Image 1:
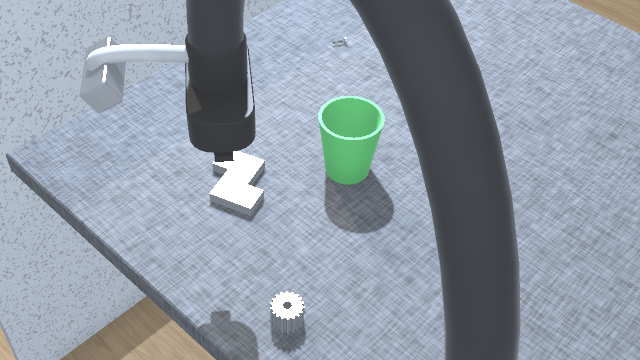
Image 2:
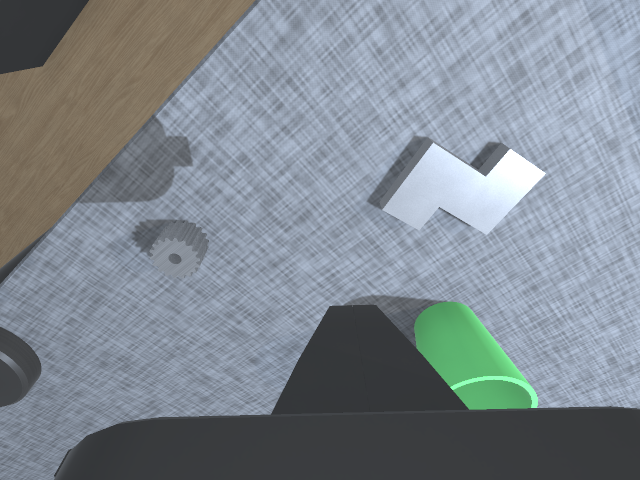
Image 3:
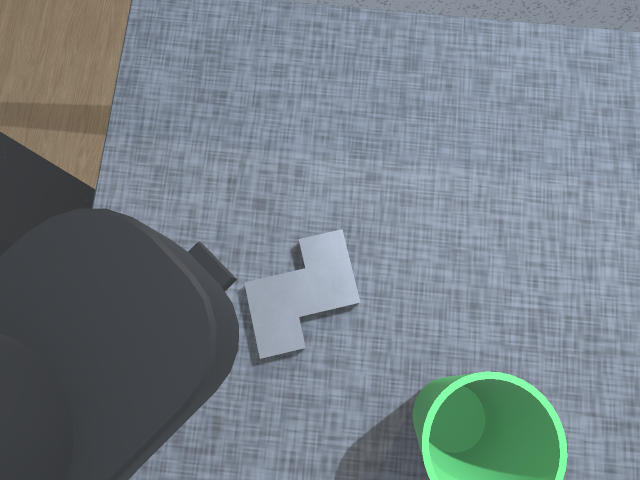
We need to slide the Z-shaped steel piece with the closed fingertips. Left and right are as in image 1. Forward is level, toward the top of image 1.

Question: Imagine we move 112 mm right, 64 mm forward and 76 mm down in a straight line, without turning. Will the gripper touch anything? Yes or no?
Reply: Yes
